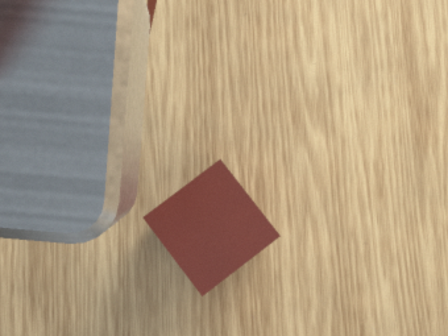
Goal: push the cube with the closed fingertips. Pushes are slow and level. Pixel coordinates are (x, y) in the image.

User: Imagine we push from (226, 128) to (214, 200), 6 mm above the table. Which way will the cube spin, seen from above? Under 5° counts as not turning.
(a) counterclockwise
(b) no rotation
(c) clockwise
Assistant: b

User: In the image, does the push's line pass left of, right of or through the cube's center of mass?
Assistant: Through it

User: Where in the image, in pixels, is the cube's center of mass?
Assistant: (209, 230)

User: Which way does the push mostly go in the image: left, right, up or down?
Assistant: down
